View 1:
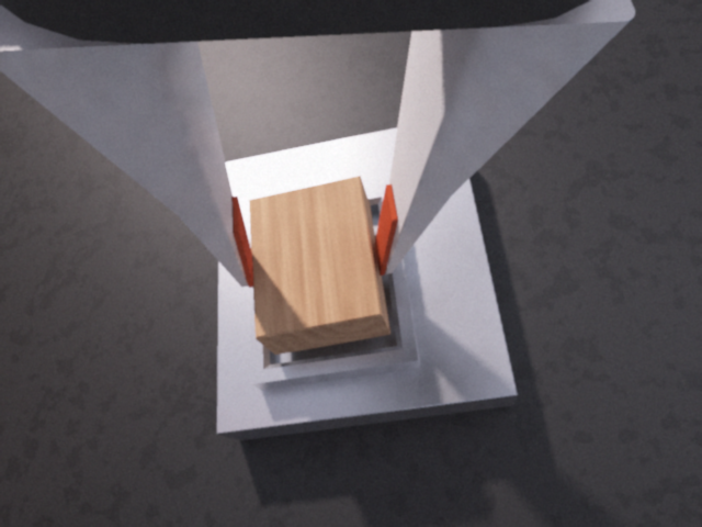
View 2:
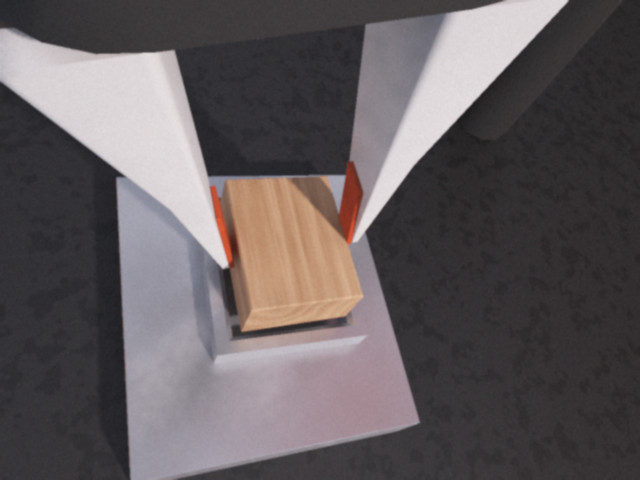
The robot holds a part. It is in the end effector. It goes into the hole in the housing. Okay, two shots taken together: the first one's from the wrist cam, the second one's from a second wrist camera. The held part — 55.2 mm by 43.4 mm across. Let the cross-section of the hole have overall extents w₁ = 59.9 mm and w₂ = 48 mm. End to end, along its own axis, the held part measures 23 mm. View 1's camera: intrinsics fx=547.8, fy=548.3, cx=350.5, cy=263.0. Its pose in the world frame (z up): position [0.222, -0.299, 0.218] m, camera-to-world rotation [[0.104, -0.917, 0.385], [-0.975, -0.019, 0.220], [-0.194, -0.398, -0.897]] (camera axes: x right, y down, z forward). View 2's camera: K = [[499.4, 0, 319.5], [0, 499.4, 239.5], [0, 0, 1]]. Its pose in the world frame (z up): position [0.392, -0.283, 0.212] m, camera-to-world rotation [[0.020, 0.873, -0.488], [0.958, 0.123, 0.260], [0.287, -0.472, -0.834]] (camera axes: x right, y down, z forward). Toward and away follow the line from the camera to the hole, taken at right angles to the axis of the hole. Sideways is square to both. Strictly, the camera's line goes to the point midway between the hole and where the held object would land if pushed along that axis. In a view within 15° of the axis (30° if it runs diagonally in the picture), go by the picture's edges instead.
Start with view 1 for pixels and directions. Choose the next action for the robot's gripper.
It's lined up and straight, so slide it straight in.

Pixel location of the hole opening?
[325, 278]

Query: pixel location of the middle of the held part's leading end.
[325, 276]

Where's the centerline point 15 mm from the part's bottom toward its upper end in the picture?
[315, 261]

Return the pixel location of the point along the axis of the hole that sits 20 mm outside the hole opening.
[312, 257]

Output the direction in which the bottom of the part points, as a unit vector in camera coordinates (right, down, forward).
[0.19, 0.40, 0.90]

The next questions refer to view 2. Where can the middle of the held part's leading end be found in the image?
[280, 261]

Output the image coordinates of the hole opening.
[280, 260]

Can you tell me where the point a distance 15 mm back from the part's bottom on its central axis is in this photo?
[288, 245]

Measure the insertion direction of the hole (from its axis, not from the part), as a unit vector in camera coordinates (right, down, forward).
[-0.29, 0.47, 0.83]

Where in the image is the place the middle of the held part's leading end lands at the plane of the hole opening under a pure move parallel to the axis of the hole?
[280, 262]

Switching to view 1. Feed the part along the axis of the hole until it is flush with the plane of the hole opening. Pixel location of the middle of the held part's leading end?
[325, 276]
